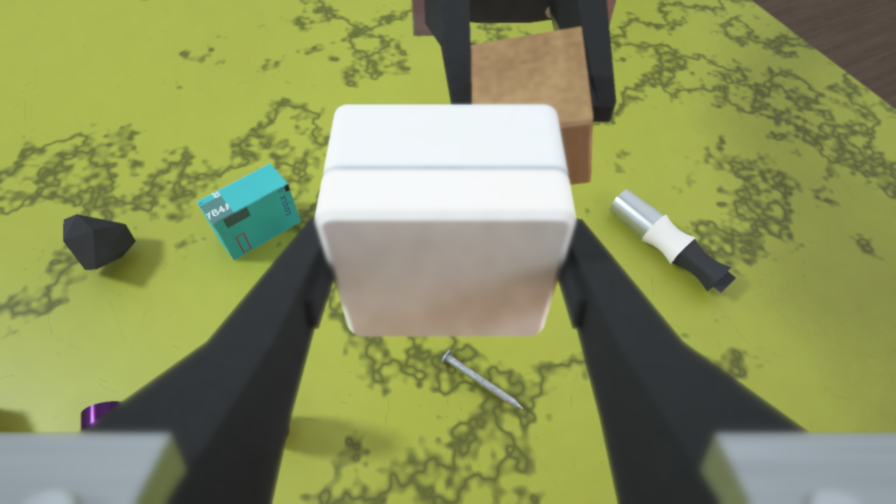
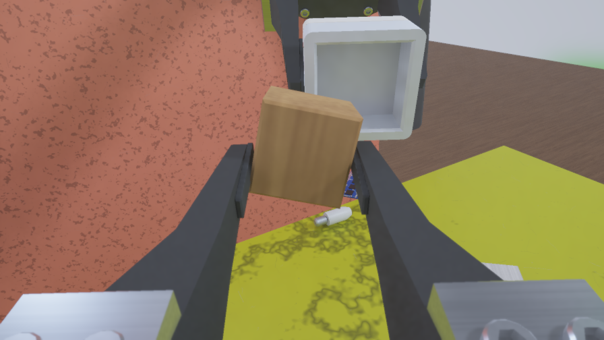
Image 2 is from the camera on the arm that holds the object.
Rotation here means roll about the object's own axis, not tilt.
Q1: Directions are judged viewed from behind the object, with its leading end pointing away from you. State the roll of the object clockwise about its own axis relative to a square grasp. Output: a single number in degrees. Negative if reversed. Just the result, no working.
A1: +13
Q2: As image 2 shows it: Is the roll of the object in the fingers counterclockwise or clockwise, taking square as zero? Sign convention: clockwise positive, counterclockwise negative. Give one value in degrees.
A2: +13
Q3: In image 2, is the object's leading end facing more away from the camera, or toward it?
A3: away
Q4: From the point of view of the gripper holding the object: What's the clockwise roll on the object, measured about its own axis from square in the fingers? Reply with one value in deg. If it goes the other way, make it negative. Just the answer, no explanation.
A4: +13
